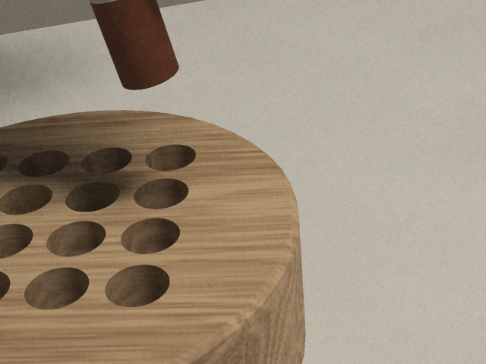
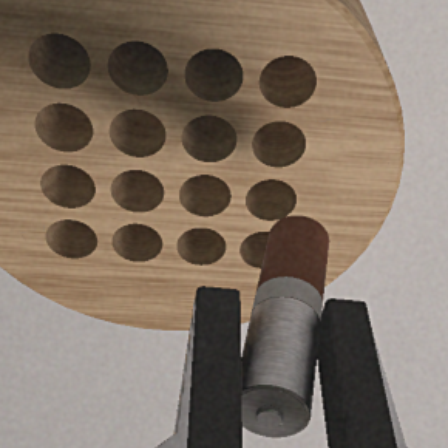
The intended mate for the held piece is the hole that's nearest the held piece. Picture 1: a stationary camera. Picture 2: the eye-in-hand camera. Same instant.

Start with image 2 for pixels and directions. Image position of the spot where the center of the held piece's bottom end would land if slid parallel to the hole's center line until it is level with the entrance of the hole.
[289, 156]

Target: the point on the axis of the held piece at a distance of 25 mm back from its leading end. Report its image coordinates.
[286, 313]

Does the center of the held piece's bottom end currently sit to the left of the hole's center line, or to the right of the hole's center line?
Right

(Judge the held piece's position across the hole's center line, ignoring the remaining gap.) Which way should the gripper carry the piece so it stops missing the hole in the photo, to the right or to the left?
It should carry it to the left.

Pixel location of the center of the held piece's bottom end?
[299, 238]

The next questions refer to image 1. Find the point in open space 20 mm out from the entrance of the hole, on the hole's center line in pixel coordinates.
[149, 128]

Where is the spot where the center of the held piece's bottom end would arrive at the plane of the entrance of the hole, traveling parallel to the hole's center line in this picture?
[171, 200]

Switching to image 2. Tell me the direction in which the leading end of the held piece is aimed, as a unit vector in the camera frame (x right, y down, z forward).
[0.11, -0.57, 0.82]

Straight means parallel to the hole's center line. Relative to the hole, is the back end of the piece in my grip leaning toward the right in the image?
No

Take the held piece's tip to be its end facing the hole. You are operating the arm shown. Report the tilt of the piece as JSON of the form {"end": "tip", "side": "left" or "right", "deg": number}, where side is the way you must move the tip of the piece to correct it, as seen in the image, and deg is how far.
{"end": "tip", "side": "left", "deg": 10.0}

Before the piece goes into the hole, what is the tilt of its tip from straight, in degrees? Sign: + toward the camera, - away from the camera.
-2.5°

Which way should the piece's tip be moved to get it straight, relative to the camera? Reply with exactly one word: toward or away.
toward

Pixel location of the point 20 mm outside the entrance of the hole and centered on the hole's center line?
[283, 187]

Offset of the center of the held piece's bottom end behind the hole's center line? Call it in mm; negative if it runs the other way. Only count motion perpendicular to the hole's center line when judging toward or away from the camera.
4.0

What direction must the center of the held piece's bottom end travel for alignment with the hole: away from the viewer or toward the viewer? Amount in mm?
4.0 mm toward

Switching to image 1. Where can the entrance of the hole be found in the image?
[161, 193]

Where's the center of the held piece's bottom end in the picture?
[151, 76]

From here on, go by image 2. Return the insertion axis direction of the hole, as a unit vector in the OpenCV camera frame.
[-0.07, -0.59, 0.80]

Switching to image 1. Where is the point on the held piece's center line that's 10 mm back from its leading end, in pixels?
[137, 38]

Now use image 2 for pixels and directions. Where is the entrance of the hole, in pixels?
[279, 144]

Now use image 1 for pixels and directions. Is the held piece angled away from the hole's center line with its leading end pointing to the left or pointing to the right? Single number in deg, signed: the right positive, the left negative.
10.0

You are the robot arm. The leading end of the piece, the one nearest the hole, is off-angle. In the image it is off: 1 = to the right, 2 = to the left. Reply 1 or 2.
1
